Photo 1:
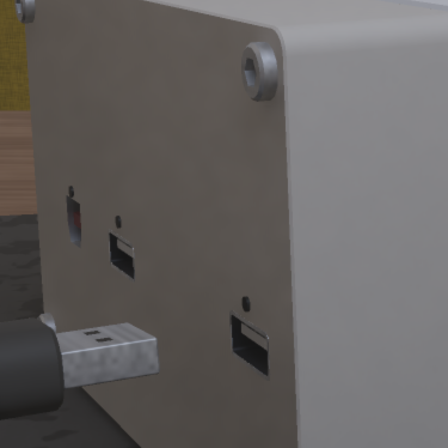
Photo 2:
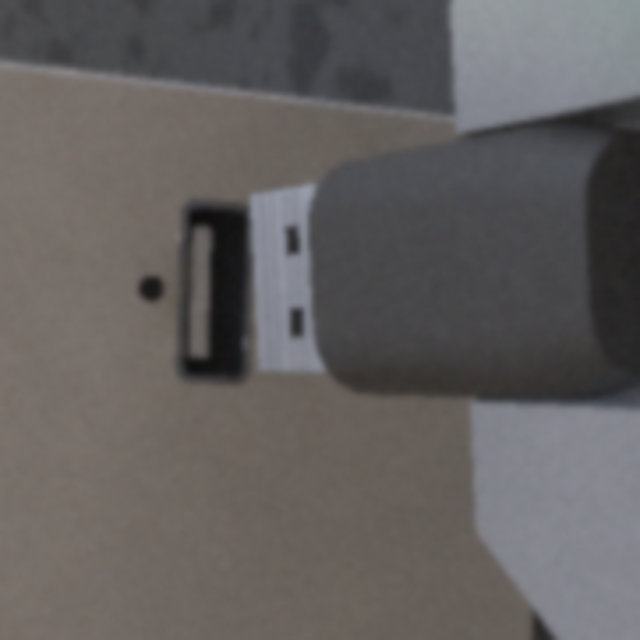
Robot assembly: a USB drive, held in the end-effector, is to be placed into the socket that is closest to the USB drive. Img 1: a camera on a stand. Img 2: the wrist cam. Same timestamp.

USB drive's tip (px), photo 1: [144, 347]
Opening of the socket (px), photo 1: [249, 344]
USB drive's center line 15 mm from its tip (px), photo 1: [24, 366]
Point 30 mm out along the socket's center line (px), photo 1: [15, 383]
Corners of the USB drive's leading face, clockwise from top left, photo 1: [128, 322], [157, 337], [160, 374], [131, 356]
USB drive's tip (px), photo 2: [282, 283]
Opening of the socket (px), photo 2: [215, 292]
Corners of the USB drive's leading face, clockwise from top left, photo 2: [248, 194], [307, 194], [316, 369], [258, 373]
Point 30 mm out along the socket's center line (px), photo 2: [438, 276]
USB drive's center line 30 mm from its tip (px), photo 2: [554, 262]
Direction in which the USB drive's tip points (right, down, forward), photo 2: [-0.50, 0.01, 0.86]
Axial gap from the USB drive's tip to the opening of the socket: 14 mm
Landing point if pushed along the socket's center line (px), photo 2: [192, 289]
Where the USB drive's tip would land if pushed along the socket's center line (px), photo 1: [249, 330]

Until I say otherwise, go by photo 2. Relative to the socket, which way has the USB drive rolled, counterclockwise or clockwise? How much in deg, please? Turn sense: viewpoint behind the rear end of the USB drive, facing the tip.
Counterclockwise, 5°

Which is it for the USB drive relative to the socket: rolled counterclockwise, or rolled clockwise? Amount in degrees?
Counterclockwise, 5°

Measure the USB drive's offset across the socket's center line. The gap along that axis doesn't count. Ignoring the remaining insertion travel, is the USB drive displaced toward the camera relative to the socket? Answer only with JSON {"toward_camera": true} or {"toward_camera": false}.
{"toward_camera": true}

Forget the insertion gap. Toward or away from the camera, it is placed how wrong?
Too much toward the camera
